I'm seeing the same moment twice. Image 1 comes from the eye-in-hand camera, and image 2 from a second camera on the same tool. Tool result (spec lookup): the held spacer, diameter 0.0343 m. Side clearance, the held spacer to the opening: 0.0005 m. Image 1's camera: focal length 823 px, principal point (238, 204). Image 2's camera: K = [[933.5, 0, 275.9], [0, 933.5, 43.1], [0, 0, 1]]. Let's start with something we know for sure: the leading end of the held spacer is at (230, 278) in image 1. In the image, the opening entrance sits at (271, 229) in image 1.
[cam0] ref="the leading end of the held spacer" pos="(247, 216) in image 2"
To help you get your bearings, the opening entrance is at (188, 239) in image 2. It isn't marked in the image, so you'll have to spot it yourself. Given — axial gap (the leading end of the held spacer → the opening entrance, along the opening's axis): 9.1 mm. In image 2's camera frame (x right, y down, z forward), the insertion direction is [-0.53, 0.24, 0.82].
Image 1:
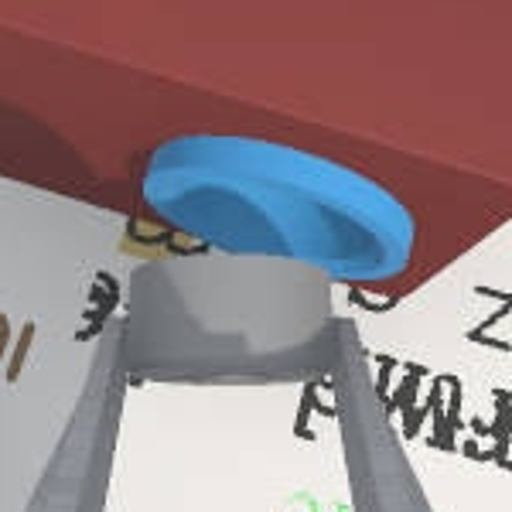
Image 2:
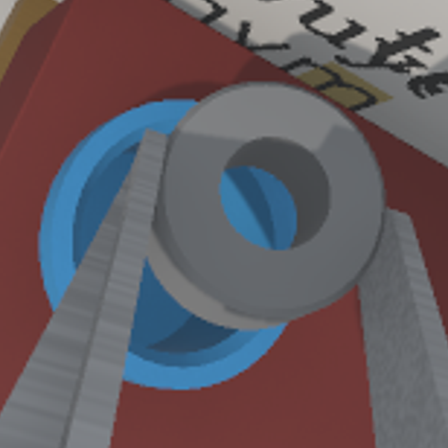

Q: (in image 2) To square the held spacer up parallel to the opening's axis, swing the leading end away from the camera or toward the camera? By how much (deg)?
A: Toward, 14°
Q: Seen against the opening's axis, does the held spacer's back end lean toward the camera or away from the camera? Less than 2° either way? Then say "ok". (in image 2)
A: Toward
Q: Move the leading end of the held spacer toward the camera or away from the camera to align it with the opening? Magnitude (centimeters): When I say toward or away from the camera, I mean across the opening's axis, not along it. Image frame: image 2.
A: Toward, 0.61 cm
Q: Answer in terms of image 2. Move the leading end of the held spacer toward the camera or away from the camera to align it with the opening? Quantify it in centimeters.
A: Toward, 0.61 cm
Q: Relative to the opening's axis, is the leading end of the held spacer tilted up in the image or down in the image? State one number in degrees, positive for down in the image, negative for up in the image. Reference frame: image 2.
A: 9
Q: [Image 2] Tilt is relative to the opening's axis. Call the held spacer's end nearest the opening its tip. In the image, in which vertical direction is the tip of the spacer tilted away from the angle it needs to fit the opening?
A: Down
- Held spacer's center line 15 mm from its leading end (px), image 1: (229, 367)
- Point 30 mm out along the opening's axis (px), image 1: (218, 403)
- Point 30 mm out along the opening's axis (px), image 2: (288, 223)
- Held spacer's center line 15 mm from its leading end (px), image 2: (273, 194)
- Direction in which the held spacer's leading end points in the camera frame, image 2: [-0.28, 0.38, 0.88]
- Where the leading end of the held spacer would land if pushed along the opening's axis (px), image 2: (219, 221)
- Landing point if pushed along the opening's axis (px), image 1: (245, 230)
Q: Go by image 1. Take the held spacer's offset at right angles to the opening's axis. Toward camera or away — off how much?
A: 4.8 mm away from the camera.
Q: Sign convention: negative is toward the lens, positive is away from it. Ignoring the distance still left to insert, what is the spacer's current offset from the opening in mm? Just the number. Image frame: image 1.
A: 4.8
